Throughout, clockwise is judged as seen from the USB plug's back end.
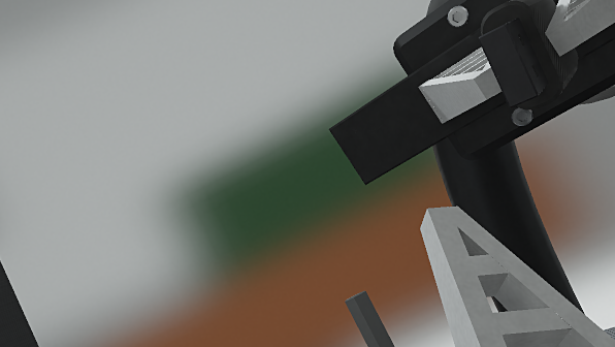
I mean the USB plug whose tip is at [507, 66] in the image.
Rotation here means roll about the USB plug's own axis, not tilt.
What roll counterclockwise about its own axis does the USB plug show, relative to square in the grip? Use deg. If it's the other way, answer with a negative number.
7
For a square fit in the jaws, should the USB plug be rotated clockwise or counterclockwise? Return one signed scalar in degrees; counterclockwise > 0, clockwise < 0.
-7
